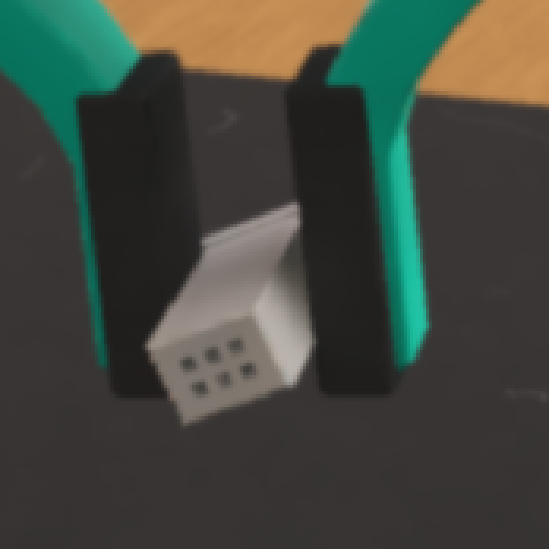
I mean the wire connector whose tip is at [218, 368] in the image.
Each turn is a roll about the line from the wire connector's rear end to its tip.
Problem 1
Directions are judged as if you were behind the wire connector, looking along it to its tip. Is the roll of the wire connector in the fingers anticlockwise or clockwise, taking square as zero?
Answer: Clockwise

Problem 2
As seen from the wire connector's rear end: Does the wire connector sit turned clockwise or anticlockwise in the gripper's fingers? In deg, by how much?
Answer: 20° clockwise
